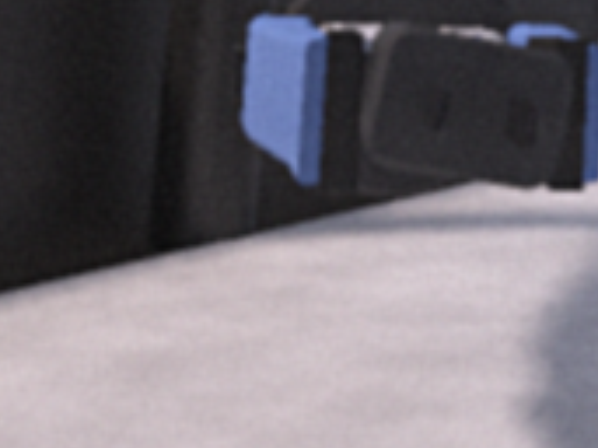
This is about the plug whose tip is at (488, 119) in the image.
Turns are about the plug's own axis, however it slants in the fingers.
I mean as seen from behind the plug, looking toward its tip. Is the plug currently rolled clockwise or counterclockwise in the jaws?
counterclockwise
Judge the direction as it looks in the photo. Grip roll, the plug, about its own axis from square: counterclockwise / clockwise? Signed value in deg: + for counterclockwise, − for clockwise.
-10
